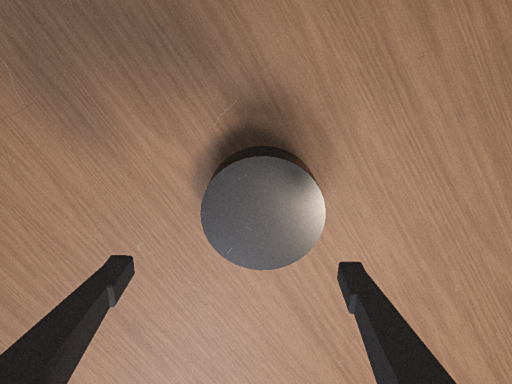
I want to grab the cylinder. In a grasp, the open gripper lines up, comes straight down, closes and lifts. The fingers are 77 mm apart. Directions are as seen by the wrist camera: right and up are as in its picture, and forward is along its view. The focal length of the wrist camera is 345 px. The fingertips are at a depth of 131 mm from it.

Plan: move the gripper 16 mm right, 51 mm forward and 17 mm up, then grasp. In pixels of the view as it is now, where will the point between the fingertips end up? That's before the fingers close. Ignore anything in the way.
(271, 214)

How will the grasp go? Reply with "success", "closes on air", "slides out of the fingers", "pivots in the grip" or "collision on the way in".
success

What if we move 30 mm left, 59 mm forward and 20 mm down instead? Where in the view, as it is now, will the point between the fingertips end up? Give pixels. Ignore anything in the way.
(188, 280)

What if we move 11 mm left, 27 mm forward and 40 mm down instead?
(215, 342)

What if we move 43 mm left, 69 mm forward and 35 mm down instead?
(168, 301)

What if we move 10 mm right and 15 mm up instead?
(262, 226)

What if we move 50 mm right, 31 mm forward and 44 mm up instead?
(347, 159)

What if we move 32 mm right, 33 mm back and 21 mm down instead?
(343, 367)

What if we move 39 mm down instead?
(235, 371)
